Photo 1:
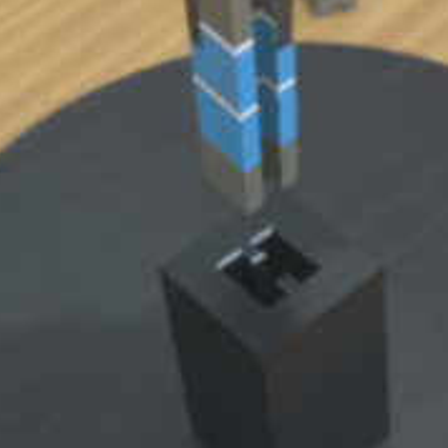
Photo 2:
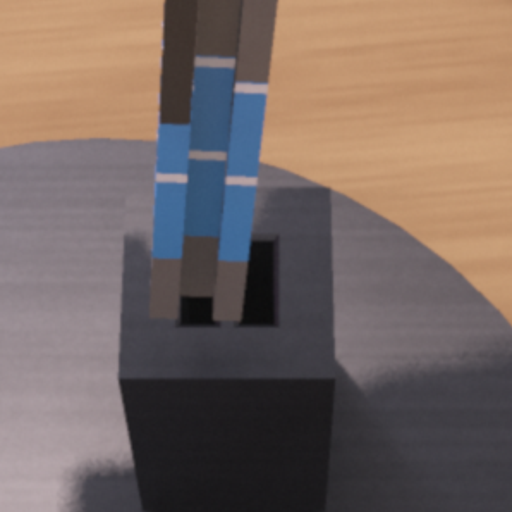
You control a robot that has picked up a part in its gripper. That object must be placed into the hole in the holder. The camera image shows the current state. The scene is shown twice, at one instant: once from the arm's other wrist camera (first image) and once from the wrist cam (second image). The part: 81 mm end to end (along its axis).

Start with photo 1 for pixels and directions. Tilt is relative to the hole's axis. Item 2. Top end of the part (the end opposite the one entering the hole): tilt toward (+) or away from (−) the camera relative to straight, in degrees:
10°
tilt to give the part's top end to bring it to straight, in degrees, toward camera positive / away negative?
-10°
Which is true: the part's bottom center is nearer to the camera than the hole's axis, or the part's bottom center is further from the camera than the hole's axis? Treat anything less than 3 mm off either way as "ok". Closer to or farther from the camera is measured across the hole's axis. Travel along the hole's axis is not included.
further
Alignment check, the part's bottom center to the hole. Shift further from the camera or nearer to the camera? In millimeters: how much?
nearer, 5.9 mm
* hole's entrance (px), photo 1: [270, 265]
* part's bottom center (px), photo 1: [251, 176]
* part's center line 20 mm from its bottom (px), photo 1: [243, 77]
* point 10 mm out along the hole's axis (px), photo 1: [263, 212]
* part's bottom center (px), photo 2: [195, 281]
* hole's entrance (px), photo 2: [227, 279]
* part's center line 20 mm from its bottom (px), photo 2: [207, 140]
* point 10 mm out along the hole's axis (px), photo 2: [225, 232]
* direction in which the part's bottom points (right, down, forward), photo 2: [-0.07, 0.66, 0.75]
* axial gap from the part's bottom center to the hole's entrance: 10.6 mm
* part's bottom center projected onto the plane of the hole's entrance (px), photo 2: [199, 330]
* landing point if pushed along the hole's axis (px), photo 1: [258, 233]
